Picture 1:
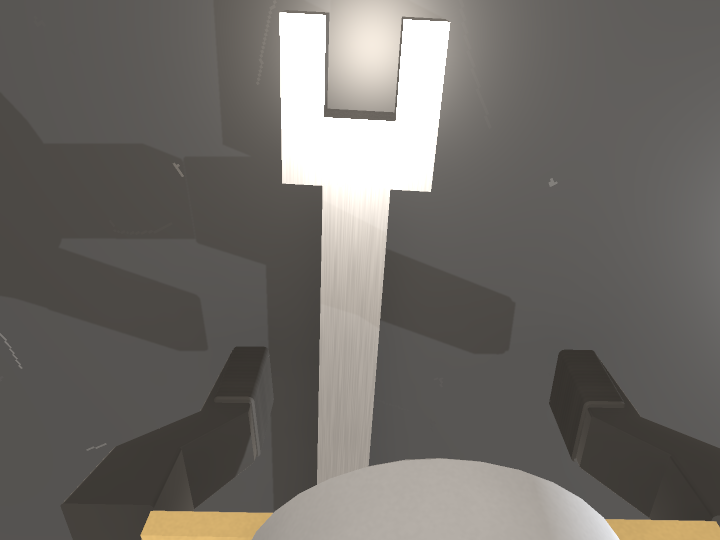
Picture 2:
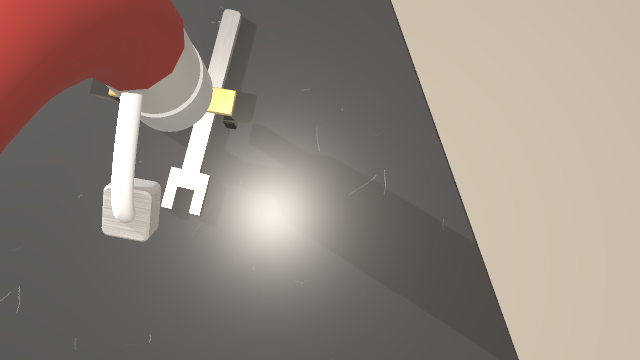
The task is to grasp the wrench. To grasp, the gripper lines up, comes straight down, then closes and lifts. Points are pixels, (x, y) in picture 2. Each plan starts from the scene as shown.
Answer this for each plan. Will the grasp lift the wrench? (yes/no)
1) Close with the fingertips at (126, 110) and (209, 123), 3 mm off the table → no
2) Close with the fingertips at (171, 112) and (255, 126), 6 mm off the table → yes
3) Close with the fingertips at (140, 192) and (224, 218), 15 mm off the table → no
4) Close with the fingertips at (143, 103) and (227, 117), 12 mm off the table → no
